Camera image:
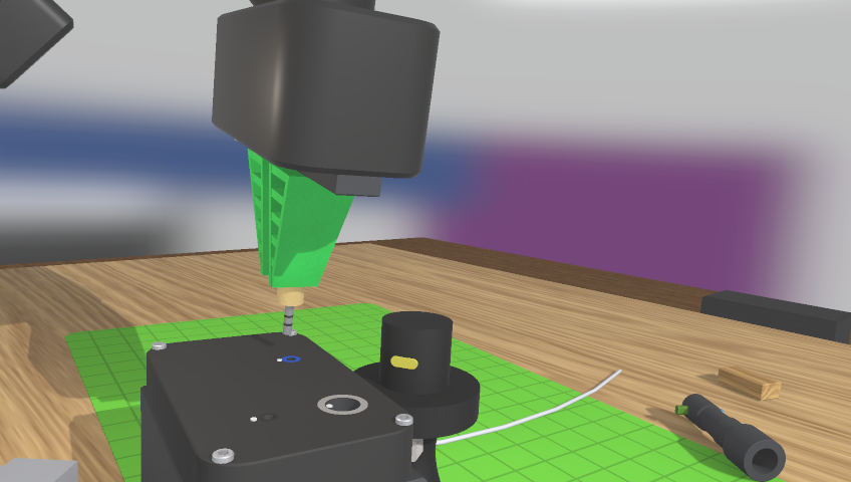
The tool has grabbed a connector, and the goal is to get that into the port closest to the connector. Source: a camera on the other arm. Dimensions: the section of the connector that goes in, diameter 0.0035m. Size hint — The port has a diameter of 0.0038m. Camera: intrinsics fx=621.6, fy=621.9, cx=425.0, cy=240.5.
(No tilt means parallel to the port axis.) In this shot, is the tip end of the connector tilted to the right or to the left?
It's tilted to the left.

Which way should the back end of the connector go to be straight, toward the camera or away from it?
Away from the camera, by 6.6°.

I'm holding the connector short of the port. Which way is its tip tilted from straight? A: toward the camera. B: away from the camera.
B

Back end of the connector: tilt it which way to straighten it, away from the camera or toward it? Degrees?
Away from the camera, 6.6°

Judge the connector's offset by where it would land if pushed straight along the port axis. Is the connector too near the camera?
No

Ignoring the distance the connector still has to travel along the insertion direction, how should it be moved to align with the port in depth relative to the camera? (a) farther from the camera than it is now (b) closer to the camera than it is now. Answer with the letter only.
b

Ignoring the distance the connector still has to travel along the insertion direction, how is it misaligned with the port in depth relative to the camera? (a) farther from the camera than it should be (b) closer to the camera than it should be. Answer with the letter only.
a

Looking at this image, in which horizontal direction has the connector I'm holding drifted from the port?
To the left.

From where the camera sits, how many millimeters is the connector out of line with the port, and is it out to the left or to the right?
1.9 mm, to the left
